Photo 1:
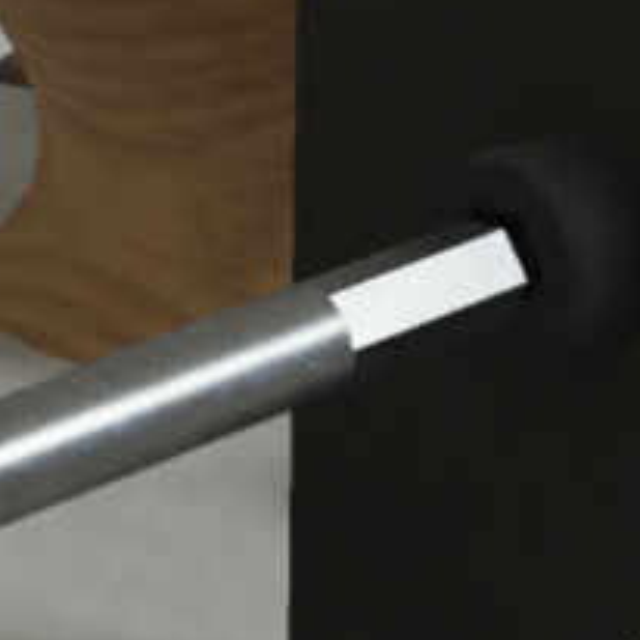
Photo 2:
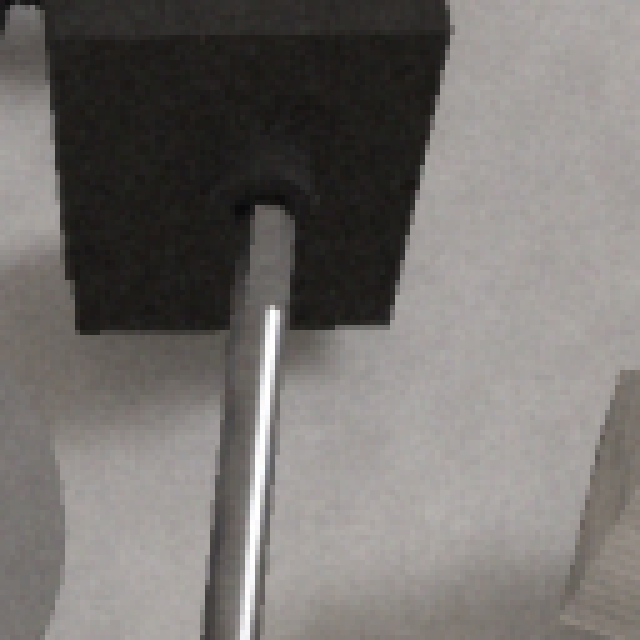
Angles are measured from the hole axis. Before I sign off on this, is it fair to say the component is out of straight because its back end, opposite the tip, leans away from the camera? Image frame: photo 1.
Yes

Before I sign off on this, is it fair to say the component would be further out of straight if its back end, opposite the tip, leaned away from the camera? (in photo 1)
Yes

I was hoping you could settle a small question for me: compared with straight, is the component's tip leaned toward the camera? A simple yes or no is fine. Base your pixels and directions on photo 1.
Yes

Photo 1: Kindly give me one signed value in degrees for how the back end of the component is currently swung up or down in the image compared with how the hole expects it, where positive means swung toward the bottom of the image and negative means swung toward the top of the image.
+6°

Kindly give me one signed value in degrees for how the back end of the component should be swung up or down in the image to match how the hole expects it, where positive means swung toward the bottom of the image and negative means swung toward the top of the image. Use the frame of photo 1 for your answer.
-6°

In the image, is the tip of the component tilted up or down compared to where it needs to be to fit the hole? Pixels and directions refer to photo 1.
up
